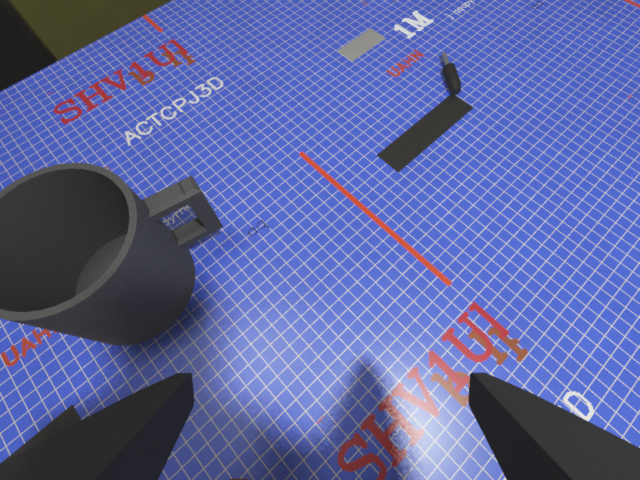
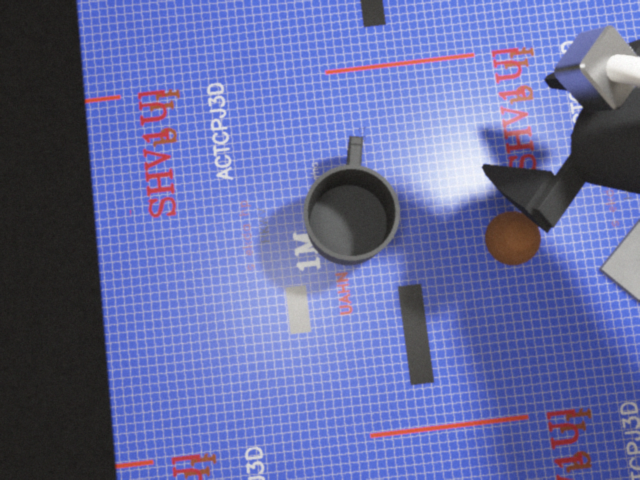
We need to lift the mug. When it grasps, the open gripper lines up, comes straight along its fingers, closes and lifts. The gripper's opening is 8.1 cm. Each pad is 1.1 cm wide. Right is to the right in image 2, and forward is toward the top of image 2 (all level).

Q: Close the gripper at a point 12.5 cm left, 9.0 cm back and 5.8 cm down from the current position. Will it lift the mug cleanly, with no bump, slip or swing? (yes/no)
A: no
